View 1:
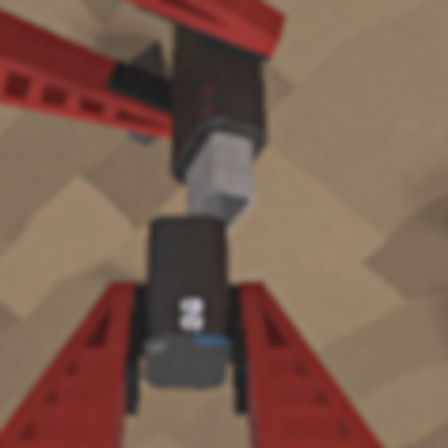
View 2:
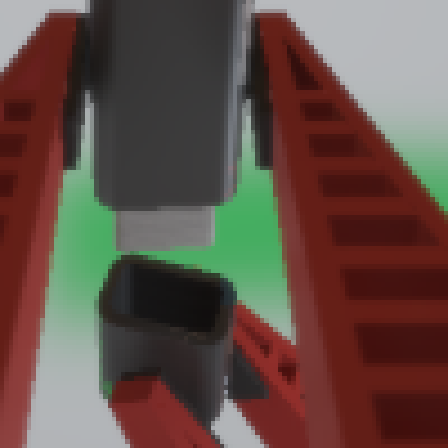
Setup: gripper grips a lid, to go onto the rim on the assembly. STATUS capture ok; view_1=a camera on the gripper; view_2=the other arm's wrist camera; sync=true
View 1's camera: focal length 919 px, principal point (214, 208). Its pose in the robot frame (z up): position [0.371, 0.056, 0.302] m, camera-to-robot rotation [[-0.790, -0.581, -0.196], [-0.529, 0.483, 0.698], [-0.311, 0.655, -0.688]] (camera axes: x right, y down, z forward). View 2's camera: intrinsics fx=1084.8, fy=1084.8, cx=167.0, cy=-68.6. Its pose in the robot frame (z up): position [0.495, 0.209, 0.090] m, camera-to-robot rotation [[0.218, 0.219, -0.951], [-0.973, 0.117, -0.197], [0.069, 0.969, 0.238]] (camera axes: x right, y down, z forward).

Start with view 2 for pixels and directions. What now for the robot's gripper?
Twist the lid 20° clockwise, as seen from its tail end. Shift the lid 1 mm to the left and 7 mm further from the camera. Then push it straight on.
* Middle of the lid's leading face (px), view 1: (187, 246)
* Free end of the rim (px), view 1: (219, 214)
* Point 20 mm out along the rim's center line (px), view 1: (221, 306)
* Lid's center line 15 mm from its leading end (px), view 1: (186, 319)
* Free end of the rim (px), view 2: (163, 229)
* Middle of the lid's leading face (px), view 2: (167, 297)
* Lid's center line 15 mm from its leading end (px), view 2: (165, 350)
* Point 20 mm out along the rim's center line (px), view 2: (161, 303)
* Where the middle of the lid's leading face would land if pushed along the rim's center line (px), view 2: (168, 263)
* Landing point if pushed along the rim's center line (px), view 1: (187, 206)
